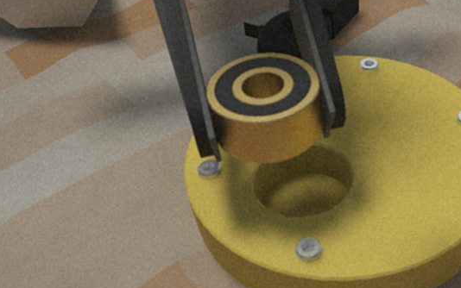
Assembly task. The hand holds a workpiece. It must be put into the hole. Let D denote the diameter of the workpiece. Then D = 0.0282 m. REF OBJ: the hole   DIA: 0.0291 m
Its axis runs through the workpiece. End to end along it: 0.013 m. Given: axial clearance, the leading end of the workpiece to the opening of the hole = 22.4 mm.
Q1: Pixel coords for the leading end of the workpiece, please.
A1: (269, 125)
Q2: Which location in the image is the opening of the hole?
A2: (302, 177)
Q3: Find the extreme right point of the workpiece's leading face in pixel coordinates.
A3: (322, 118)
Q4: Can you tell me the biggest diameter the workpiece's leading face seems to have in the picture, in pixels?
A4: 108
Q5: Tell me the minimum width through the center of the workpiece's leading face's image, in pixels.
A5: 70
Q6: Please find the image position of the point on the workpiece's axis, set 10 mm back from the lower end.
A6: (264, 95)
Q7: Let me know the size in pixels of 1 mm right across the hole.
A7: 3.4
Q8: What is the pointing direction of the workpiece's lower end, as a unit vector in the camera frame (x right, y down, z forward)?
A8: [0.02, 0.72, 0.70]
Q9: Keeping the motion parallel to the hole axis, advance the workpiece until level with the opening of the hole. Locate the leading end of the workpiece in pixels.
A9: (278, 183)
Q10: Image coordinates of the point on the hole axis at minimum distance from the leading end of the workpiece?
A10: (295, 119)
